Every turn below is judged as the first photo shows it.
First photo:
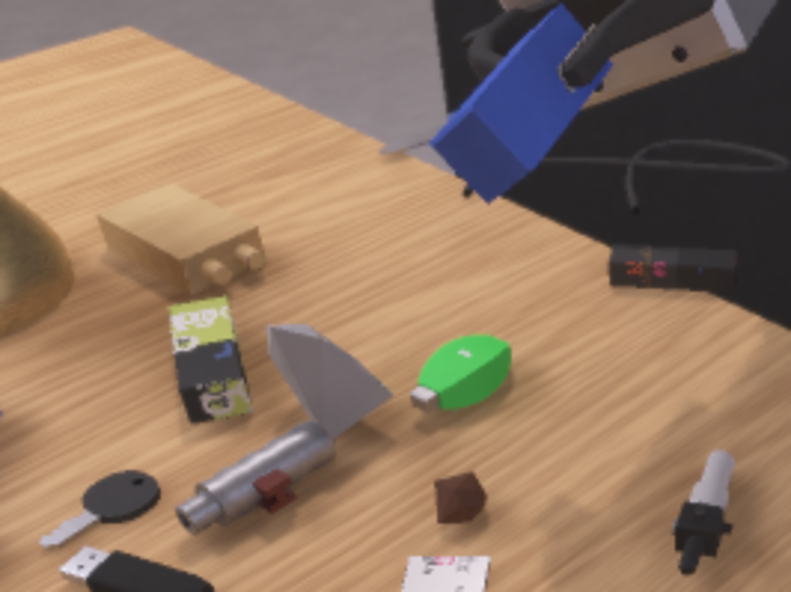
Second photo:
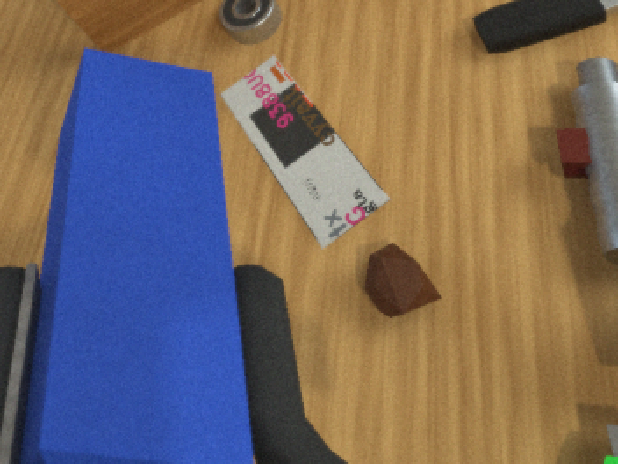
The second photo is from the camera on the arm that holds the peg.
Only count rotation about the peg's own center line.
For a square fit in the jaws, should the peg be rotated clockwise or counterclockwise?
Clockwise

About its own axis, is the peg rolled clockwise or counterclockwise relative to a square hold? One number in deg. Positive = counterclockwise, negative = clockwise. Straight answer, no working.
+15
